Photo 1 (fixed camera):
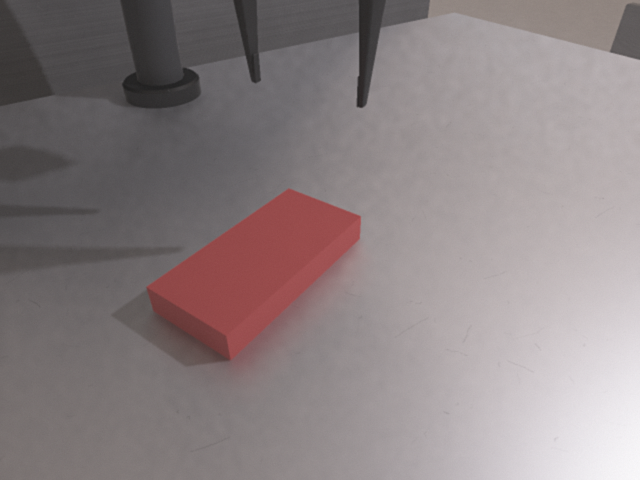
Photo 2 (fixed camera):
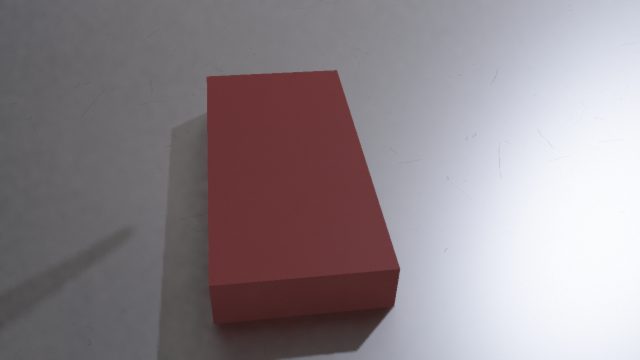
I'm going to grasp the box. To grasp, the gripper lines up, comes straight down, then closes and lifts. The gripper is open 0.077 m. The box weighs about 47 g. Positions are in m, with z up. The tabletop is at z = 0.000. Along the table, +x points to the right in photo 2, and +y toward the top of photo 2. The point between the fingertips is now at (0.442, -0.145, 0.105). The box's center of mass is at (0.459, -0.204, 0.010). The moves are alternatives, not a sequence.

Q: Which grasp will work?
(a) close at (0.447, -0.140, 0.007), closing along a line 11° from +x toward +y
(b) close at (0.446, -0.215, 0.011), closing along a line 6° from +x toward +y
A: (a)

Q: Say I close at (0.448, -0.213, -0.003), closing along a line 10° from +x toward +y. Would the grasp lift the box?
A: No

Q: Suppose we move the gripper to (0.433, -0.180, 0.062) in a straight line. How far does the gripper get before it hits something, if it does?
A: All the way

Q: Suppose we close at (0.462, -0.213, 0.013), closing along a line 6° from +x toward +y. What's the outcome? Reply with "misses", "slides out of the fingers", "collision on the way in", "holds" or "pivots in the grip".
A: holds

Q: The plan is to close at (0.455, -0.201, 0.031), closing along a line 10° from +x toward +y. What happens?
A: The fingers miss it, and close on air.

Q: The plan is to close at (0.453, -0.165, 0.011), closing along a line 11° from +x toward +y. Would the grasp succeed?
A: Yes
